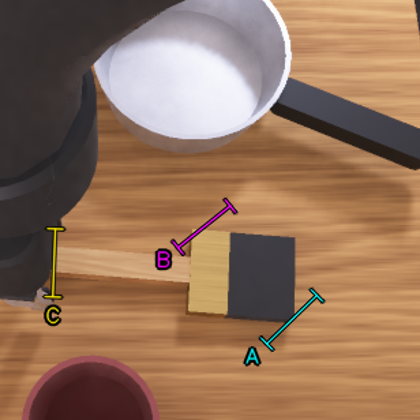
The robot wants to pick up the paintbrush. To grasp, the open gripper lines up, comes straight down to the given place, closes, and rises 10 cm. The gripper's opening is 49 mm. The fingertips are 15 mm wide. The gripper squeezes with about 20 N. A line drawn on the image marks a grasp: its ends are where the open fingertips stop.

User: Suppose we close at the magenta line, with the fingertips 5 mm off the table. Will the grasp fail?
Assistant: Yes.
